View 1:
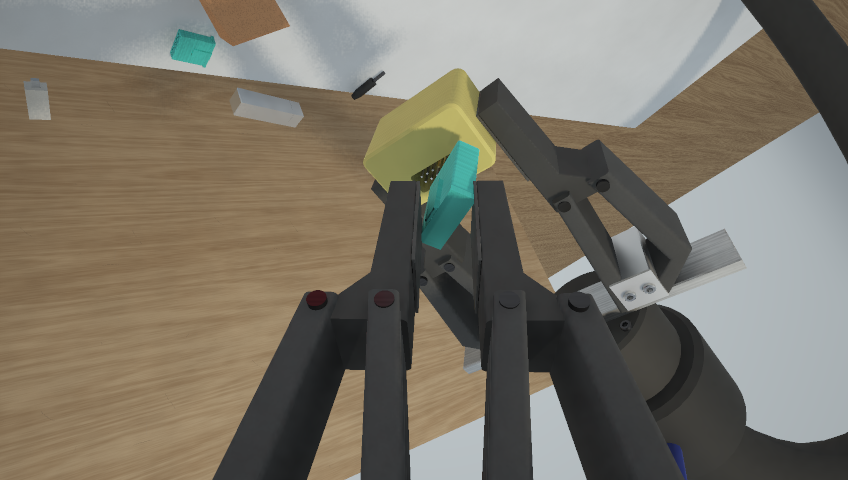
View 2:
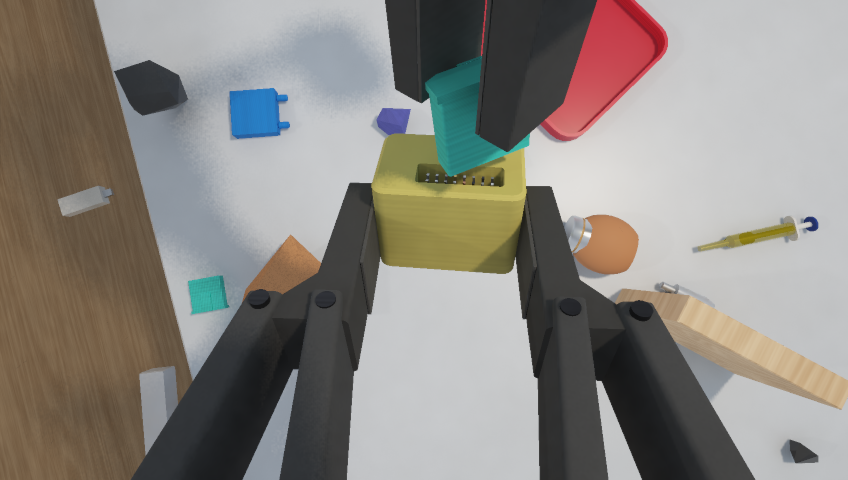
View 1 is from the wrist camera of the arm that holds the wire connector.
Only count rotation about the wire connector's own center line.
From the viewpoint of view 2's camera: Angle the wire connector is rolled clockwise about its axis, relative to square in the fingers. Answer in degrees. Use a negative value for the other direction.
+25
